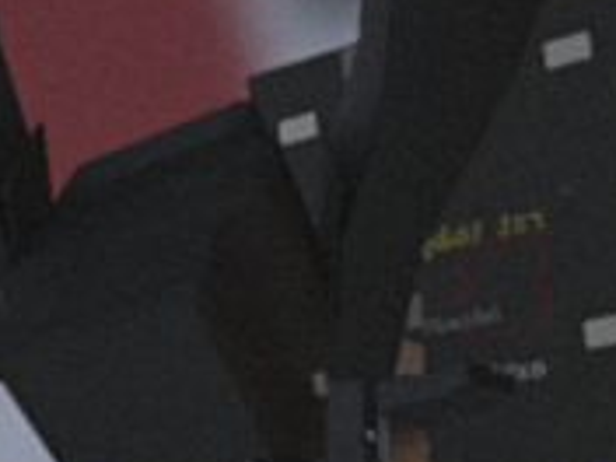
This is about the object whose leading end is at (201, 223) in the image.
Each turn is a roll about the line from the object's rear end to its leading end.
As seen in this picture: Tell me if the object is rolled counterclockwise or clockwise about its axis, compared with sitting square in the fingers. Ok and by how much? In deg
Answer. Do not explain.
counterclockwise, 23°
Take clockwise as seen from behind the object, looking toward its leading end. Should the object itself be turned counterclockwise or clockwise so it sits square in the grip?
clockwise
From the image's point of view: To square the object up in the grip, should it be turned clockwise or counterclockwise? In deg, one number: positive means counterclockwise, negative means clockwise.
-23
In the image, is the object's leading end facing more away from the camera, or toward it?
away
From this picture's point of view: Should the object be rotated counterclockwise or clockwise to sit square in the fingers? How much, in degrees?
clockwise, 23°
